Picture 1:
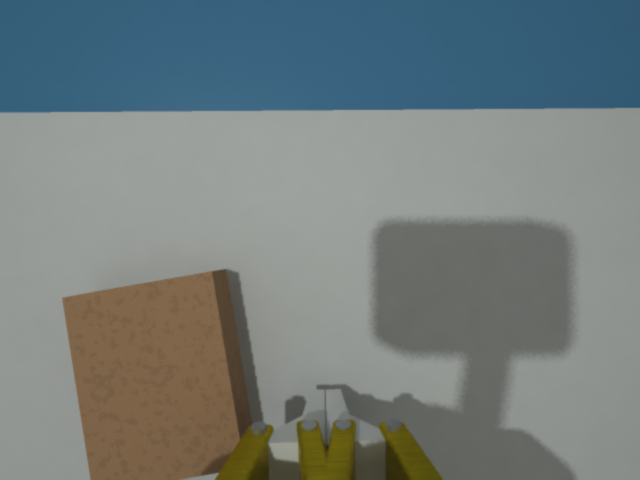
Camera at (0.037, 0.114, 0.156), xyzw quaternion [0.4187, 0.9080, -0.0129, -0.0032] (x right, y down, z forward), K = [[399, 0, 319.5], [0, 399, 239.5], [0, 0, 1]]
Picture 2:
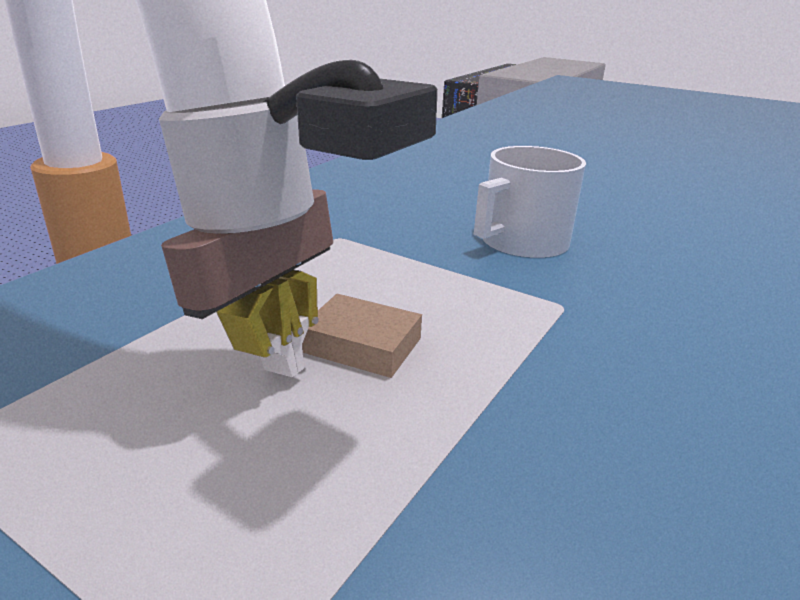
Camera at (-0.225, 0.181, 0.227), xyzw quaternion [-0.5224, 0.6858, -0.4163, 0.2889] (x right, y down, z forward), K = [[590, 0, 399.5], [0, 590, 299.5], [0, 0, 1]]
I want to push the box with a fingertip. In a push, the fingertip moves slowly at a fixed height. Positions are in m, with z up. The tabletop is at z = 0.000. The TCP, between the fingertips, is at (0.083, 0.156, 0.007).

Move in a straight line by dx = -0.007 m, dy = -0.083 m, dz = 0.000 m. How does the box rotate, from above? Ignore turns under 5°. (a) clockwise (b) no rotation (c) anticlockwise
c

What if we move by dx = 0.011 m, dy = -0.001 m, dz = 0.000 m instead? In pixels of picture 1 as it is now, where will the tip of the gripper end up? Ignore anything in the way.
(304, 441)
